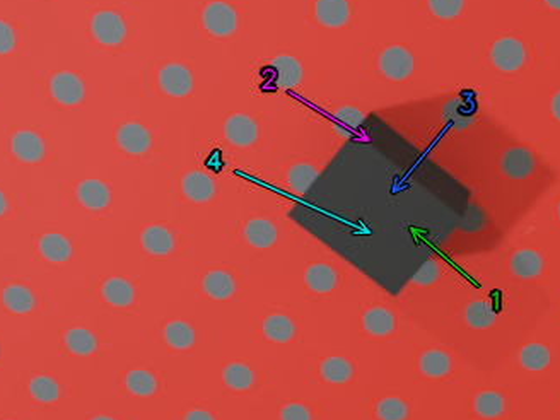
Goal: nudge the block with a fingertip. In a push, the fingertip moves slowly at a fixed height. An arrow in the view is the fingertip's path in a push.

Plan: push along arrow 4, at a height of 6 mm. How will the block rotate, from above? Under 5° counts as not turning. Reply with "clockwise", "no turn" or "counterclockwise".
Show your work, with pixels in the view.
The push goes from [235, 171] to [368, 232].
In the view, it goes mostly right.
The center of mass is at [382, 202]. Projected to the push's height, it's at [387, 194].
The push's line passes below the center of mass.
Pushing right, below the center of mass, turns it counterclockwise.
Answer: counterclockwise
